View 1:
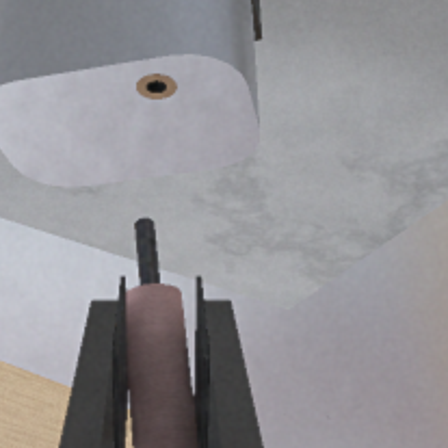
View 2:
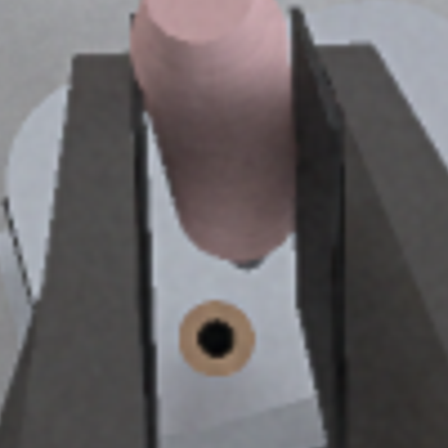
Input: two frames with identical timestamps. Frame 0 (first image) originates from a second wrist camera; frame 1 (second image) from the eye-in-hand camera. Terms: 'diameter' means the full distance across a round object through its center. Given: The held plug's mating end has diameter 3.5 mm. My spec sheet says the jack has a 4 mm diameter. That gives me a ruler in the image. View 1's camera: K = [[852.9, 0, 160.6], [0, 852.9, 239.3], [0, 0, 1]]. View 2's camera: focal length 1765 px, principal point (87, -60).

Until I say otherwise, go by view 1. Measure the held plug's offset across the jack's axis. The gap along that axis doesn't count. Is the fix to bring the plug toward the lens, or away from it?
Toward the lens, 1 mm.

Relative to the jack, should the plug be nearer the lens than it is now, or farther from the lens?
Nearer

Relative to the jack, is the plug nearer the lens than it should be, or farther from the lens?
Farther

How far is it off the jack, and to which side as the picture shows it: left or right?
2 mm to the left

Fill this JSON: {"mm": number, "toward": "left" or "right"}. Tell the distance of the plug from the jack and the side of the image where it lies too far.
{"mm": 2, "toward": "left"}

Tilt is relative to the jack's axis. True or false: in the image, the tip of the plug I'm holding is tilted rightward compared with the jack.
False
